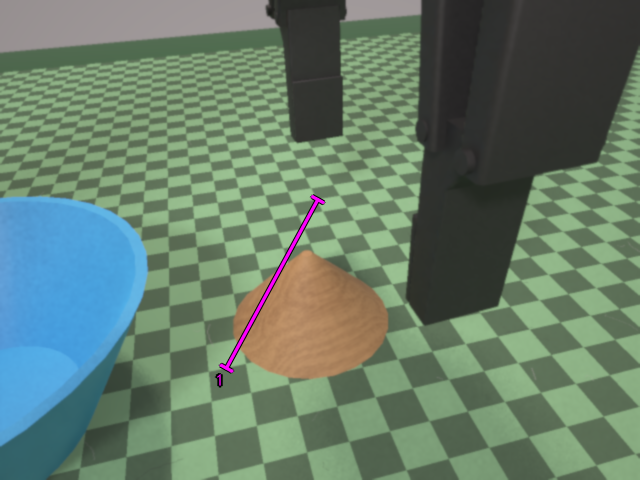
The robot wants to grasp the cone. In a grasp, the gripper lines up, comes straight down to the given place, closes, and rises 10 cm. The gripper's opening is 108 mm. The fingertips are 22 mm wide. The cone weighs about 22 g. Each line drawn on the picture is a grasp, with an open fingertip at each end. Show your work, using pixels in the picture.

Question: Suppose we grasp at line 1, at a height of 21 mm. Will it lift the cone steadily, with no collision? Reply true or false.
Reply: Open fingertips: [226, 368] and [317, 199]
Way in: clear.
The fingers overlap it by 12 mm from their tips.
They meet a corner or a slope.
That's too steep for friction to hold.
Answer: false
